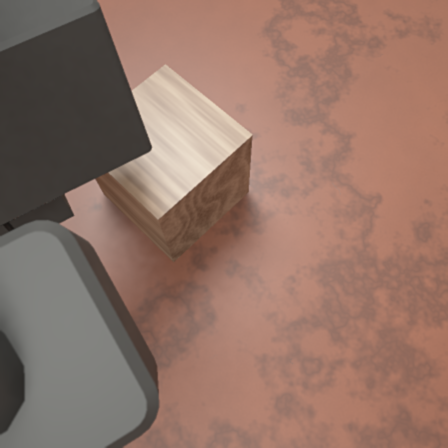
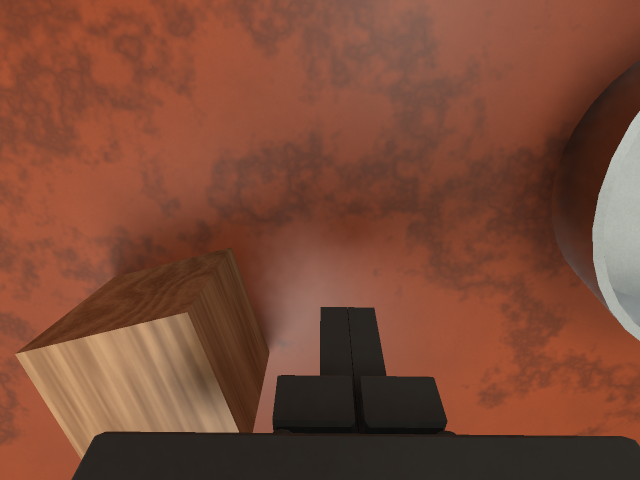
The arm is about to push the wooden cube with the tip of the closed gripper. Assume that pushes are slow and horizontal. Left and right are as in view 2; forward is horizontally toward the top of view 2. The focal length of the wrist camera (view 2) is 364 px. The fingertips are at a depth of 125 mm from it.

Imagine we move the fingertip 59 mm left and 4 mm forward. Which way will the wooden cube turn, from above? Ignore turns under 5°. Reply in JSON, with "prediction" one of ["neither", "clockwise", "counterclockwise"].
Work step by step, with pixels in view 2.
The push goes from [346, 317] to [172, 306].
In view 2, it goes mostly left.
The center of mass is at [171, 353]. Projected to the push's height, it's at [164, 363].
The push's line passes above the center of mass.
Pushing left, above the center of mass, turns it counterclockwise.
Answer: {"prediction": "counterclockwise"}
